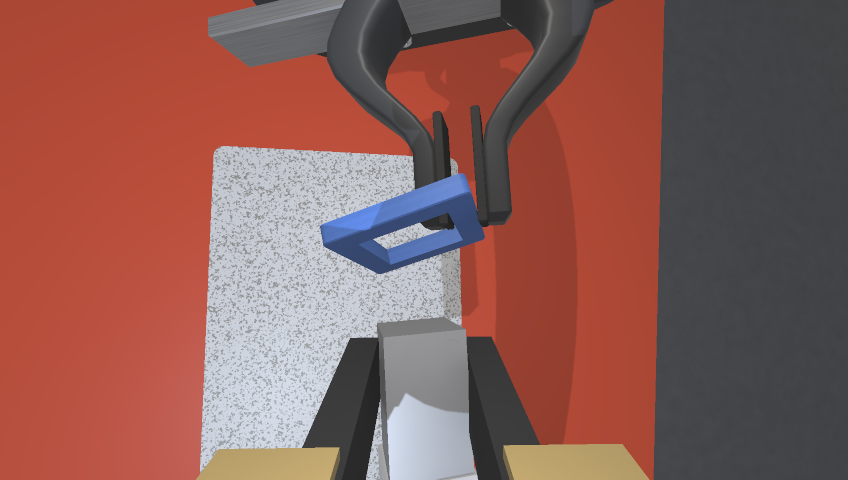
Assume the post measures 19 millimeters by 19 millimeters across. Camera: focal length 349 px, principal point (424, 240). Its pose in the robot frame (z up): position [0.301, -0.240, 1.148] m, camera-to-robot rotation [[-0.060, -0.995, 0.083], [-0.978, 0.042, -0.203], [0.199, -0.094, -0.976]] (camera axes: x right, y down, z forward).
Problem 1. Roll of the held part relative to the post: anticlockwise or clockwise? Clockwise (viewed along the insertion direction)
Clockwise

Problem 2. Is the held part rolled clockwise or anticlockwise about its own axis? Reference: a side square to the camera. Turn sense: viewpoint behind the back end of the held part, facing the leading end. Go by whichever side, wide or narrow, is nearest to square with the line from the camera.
Clockwise

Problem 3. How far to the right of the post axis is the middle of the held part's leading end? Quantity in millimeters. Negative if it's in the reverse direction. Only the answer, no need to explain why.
0.6

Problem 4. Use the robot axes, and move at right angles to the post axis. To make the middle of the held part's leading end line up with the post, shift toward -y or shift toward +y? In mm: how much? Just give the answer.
0.2 mm +y

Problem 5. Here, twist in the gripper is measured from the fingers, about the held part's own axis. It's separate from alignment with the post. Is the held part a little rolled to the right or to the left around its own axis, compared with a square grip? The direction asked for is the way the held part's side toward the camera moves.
Left

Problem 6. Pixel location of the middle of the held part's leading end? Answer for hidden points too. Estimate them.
(415, 242)

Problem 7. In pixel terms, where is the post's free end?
(417, 325)

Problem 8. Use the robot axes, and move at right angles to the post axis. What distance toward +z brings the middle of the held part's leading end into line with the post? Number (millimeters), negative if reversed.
-2.0

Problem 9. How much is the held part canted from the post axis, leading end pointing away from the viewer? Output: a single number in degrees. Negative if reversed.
-18

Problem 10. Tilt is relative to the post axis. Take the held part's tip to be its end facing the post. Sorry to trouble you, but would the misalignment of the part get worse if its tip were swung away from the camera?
No

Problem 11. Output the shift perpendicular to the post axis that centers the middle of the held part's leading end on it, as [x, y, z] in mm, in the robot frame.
[0.1, 0.2, -2.0]

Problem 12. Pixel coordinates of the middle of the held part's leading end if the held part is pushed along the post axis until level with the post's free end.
(420, 327)

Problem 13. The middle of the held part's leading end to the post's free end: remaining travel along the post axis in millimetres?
21.0 mm

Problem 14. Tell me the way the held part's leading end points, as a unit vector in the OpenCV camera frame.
[0.26, 0.90, -0.34]

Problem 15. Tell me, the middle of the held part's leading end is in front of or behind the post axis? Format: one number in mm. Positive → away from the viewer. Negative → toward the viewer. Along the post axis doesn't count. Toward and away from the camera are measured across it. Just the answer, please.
-1.9

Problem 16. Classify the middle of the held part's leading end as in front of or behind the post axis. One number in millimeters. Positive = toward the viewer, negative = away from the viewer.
1.9

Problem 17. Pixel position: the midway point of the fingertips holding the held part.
(465, 226)

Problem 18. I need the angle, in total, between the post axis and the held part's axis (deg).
21
